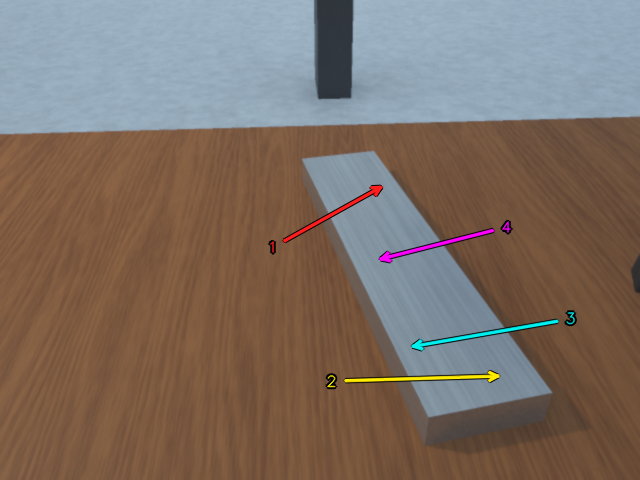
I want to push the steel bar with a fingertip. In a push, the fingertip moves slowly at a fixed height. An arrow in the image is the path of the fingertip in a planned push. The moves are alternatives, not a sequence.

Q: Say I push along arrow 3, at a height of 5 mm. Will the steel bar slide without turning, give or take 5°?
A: No

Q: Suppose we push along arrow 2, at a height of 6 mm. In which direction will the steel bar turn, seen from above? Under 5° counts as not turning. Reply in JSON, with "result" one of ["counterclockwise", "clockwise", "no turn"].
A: {"result": "counterclockwise"}
